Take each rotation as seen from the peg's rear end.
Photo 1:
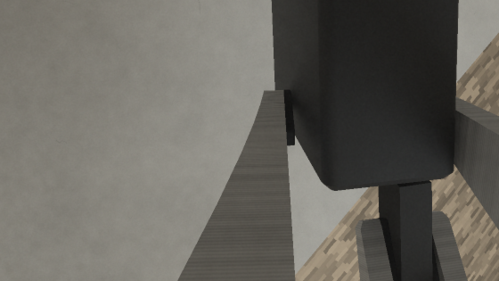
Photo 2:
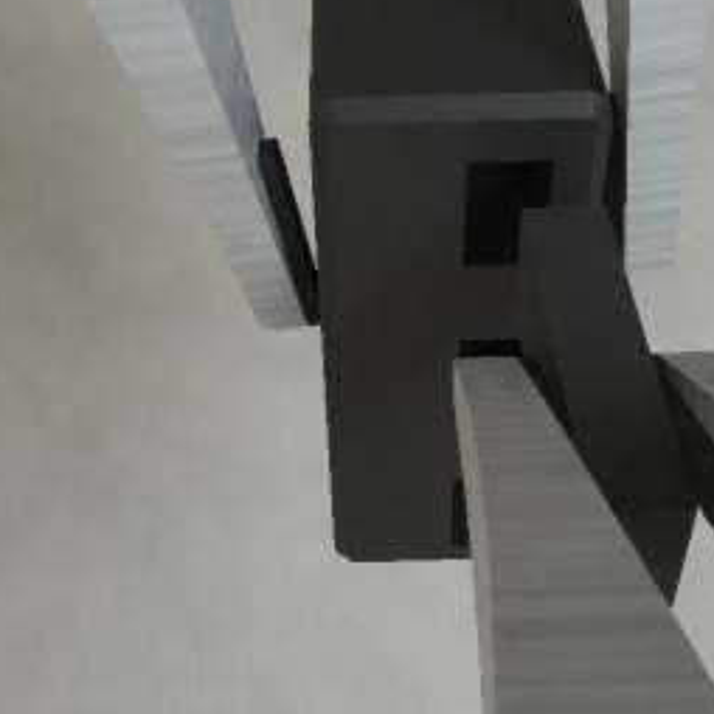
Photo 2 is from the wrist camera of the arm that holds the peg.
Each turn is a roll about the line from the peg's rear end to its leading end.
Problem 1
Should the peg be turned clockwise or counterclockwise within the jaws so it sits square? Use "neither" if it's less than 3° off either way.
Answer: neither
